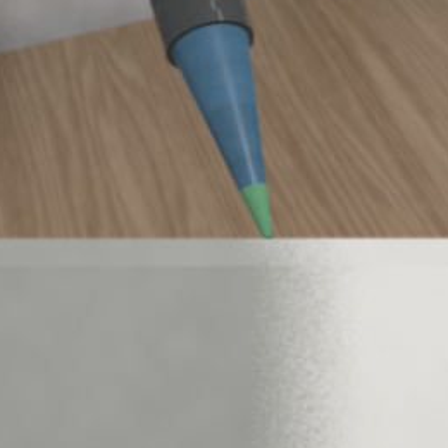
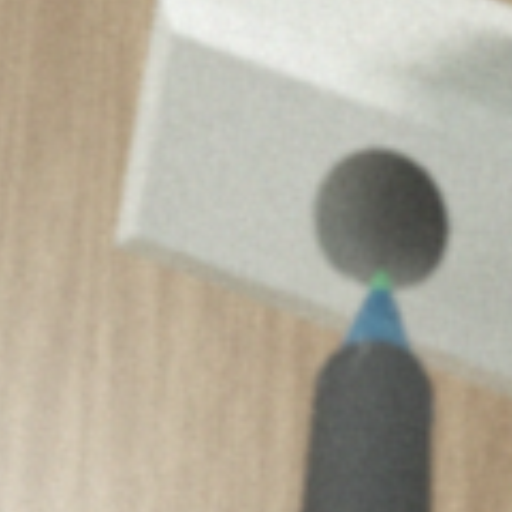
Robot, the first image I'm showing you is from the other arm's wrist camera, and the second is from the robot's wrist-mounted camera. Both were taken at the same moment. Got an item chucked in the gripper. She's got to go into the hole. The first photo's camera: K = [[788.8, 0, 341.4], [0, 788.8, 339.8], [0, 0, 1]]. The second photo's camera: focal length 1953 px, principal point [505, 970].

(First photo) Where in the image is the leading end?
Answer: [268, 238]
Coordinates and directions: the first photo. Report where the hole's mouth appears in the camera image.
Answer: [279, 247]
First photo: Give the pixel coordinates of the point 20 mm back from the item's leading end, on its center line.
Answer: [203, 24]
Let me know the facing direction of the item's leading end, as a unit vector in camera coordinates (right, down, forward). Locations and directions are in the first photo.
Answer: [0.29, 0.95, -0.12]
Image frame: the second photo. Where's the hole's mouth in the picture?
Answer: [380, 223]
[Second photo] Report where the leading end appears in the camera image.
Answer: [381, 276]
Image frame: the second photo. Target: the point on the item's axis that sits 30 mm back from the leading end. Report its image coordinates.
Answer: [367, 493]
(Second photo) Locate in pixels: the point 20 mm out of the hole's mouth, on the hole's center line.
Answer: [291, 282]
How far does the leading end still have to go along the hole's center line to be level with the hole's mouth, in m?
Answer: 0.0011 m
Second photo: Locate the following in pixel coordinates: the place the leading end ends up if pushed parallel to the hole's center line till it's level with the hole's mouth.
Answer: [385, 273]
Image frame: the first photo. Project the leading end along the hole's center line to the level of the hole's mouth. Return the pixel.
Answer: [268, 251]
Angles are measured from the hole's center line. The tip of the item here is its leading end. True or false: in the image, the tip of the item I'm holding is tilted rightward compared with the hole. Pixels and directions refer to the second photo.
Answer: False
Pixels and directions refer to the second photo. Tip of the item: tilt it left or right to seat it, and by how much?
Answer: Right by 14°
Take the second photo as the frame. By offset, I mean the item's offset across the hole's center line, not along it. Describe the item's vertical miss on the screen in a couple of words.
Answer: Too far down
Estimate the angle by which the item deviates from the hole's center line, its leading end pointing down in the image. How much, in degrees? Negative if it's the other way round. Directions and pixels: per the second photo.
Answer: -13
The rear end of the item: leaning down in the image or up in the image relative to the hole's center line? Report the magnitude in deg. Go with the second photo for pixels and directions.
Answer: down, 13°
